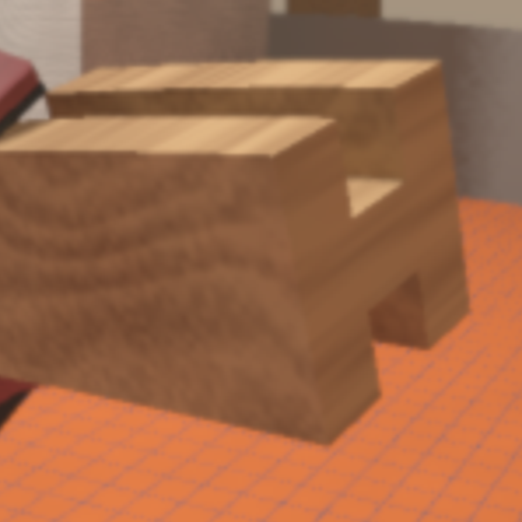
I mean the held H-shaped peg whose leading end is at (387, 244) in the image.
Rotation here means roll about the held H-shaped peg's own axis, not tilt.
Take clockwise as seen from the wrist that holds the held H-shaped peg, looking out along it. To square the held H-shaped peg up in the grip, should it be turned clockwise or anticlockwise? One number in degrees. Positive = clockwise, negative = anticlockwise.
+18
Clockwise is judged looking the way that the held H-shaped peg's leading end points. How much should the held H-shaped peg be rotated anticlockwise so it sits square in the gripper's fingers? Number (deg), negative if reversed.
-18
